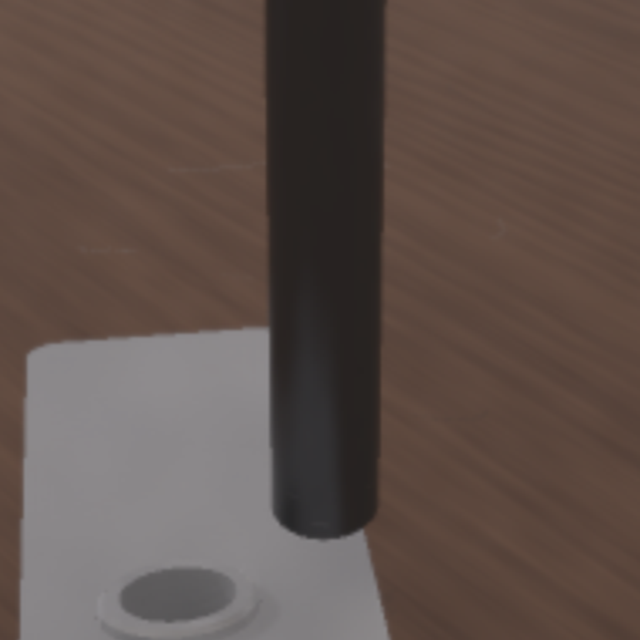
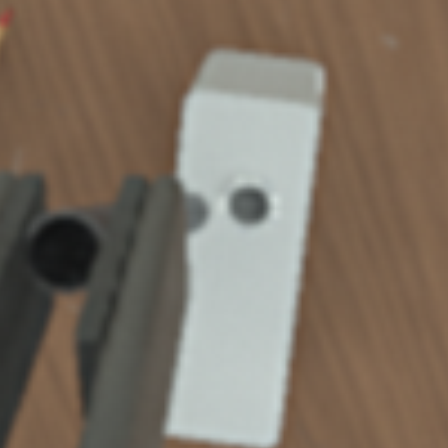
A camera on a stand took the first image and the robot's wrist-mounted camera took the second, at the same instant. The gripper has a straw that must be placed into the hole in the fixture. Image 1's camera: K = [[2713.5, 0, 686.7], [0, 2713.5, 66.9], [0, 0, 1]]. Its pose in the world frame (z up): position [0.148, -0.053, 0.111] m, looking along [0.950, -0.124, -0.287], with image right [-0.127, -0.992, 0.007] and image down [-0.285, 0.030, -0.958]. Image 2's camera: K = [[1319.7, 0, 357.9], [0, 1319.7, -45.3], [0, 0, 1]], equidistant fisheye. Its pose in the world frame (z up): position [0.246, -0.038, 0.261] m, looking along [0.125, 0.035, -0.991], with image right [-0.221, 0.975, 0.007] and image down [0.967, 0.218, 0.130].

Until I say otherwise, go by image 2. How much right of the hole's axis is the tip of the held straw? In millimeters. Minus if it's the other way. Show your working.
Leading end at [189, 212], hole at [249, 205]
Gap along the axis ≈ 5.8 mm
Pushed straight in, it lands at [192, 202]
Its miss has a component of 54.8 px left
Scale that way ≈ 5.17 px/mm
Offset = 54.8 / 5.17 = 10.6 mm
=> -10.6

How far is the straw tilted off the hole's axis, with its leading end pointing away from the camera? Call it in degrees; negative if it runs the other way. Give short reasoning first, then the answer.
Leading end at [189, 212]
50 mm back along its center line: [161, 221]
If it were straight, that would be at [151, 314]
The difference has a component of 86.6 px toward the camera
At about 5.98 px/mm, that's 86.6 / 5.98 = 14.5 mm
Its back end leans asin(14.5 / 50) = 17° that way, so its leading end points away from the camera
=> 17
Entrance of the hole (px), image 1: [178, 594]
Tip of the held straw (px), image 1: [325, 502]
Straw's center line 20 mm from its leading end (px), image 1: [325, 287]
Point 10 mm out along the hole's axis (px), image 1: [171, 468]
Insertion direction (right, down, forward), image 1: [-0.01, 0.96, 0.29]
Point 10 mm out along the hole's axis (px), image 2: [245, 222]
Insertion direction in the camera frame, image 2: [-0.01, -0.13, 0.99]
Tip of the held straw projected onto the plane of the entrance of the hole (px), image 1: [327, 574]
